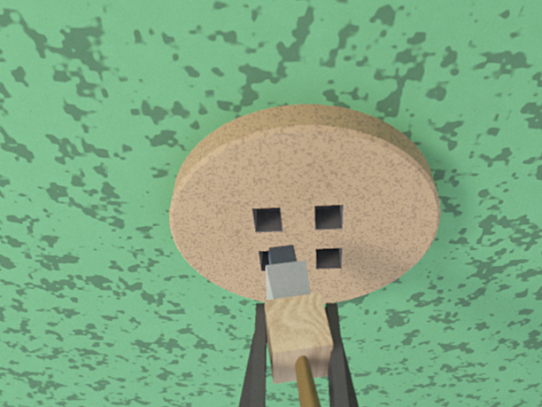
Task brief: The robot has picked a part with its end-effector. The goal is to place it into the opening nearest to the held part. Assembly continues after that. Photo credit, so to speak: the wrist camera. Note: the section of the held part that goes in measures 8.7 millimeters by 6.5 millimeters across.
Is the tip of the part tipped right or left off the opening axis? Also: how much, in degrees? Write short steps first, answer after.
Tip at [280, 255]
30 mm back along its center line: [301, 362]
If it were straight, that would be at [281, 363]
The difference has a component of 20.6 px right
At about 4.5 px/mm, that's 20.6 / 4.5 = 4.6 mm
Its tail end leans asin(4.6 / 30) = 9° that way, so its tip points left
Final answer: 9° left
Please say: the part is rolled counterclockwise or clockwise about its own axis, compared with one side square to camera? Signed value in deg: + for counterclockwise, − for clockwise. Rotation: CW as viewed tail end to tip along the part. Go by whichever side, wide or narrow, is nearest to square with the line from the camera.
-7
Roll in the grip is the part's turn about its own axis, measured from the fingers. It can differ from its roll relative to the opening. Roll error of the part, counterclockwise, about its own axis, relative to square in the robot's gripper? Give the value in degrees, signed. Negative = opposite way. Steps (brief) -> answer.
Across its tip, its midline runs from [269, 257] to [292, 254]
Square in the fingers, that would run from [269, 257] to [292, 254]
So it's rolled about 0°
Final answer: 0
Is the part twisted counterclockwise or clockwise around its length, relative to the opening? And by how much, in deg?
4° clockwise
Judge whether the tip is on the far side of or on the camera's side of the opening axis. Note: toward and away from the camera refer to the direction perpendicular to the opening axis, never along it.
Far side
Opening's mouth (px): [267, 220]
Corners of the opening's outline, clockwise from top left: [252, 209], [280, 207], [282, 231], [256, 232]
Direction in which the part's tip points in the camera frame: [-0.15, -0.70, 0.69]
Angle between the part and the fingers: 9°
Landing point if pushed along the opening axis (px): [280, 222]
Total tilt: 9°
